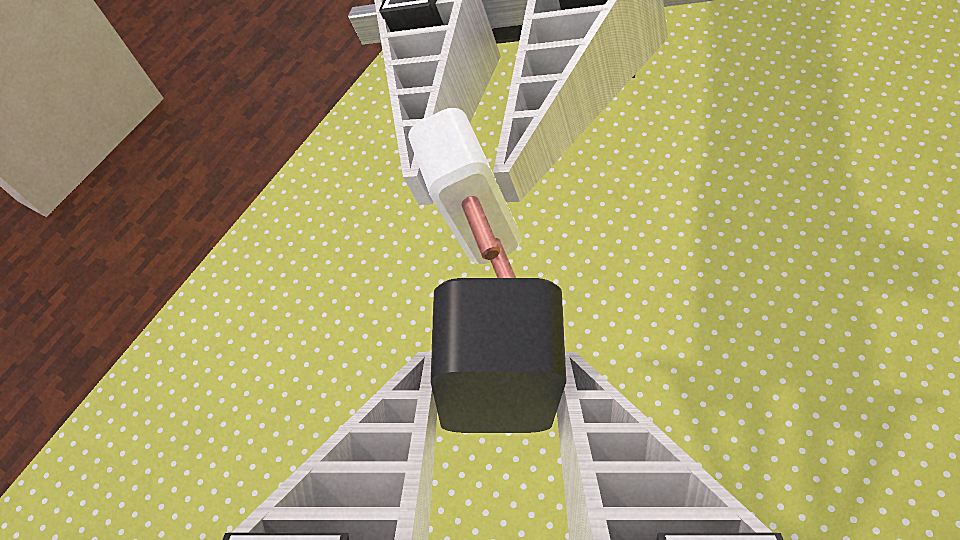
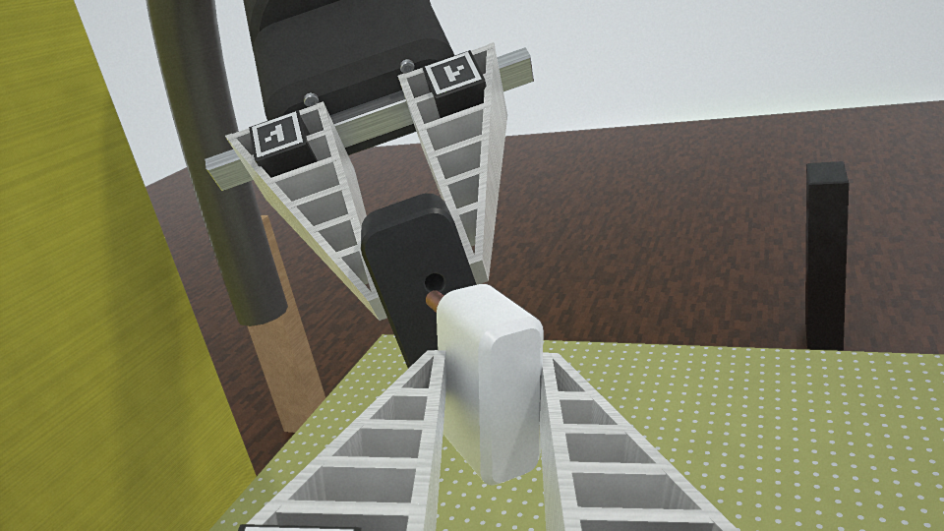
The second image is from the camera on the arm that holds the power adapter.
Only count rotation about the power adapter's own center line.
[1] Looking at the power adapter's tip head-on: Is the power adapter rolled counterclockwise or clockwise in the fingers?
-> Clockwise
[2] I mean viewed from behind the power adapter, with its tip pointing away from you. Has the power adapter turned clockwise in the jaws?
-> No
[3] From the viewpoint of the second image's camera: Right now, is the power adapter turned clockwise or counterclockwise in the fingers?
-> Counterclockwise
